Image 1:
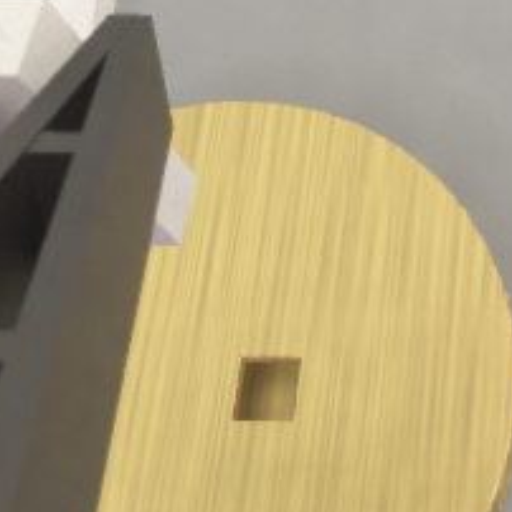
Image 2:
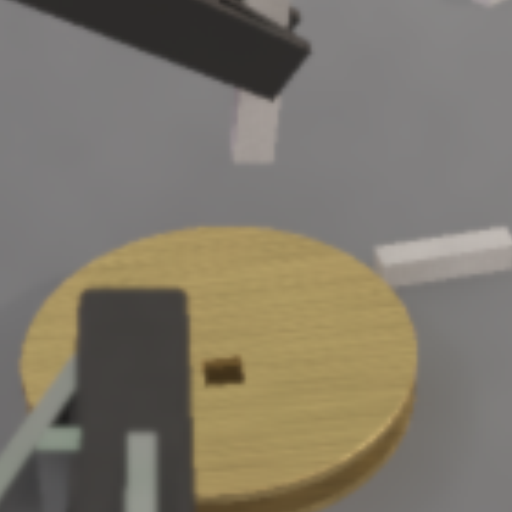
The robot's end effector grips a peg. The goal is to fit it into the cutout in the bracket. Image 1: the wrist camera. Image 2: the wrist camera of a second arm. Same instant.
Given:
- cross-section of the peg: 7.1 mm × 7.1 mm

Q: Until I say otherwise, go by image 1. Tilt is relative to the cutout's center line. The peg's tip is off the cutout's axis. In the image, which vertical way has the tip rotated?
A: Down

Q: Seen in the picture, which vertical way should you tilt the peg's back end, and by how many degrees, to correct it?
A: Down, 7°

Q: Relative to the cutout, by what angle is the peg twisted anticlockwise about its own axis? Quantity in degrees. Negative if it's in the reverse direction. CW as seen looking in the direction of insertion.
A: -1

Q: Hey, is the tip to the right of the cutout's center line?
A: yes

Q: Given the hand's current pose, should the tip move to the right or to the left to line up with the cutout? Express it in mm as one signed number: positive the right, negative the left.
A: -3.4

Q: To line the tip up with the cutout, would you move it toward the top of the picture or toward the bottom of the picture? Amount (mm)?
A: down, 7.6 mm

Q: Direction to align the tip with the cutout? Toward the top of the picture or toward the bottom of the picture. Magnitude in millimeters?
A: down, 7.6 mm
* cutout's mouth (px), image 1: x=265, y=389
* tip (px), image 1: x=153, y=211
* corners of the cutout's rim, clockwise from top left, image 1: x=240, y=358, x=300, y=358, x=291, y=420, x=230, y=419
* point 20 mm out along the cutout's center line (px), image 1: x=219, y=360
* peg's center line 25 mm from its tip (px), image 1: x=29, y=81
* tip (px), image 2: x=251, y=153
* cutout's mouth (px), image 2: x=222, y=370
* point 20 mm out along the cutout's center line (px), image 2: x=217, y=297
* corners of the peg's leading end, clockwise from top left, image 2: x=229, y=143, x=268, y=144, x=273, y=163, x=233, y=162
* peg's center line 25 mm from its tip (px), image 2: x=263, y=24
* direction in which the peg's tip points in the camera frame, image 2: [-0.04, 0.83, 0.55]
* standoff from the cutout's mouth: 55.8 mm
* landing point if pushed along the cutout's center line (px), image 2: x=260, y=378
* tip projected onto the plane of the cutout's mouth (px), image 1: x=298, y=332
